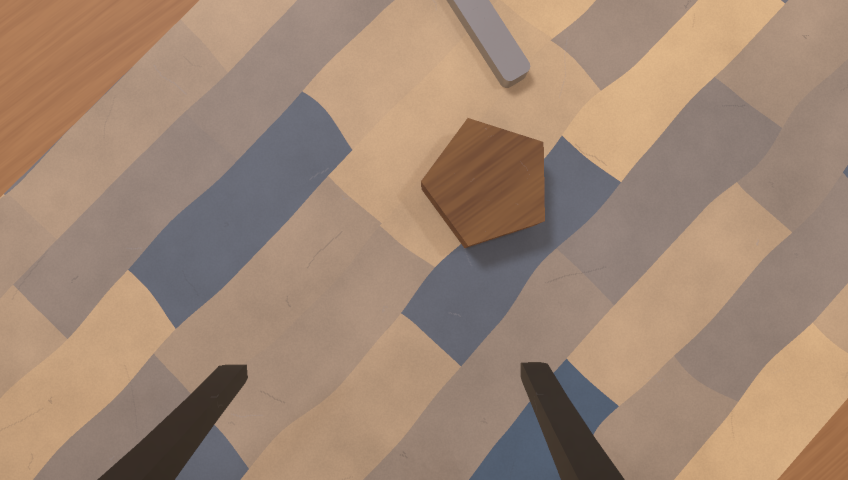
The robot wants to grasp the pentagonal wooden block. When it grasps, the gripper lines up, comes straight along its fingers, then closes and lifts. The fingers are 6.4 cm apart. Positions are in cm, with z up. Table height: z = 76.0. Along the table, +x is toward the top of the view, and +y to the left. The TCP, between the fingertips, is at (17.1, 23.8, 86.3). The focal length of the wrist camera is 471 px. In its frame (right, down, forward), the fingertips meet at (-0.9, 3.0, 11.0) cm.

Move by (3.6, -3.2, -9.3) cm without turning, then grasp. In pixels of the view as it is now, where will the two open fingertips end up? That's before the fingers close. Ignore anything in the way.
(404, 242) and (550, 241)

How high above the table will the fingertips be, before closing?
1.0 cm

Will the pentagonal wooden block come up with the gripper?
No.

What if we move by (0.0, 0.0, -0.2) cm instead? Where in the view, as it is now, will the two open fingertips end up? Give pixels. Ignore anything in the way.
(250, 369) and (519, 367)

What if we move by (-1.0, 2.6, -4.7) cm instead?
(222, 371) and (414, 370)

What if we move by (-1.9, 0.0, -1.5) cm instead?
(266, 431) and (510, 429)

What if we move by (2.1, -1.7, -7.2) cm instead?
(361, 277) and (525, 275)

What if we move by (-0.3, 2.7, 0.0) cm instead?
(133, 383) and (406, 381)

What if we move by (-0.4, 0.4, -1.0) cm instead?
(246, 378) and (496, 376)
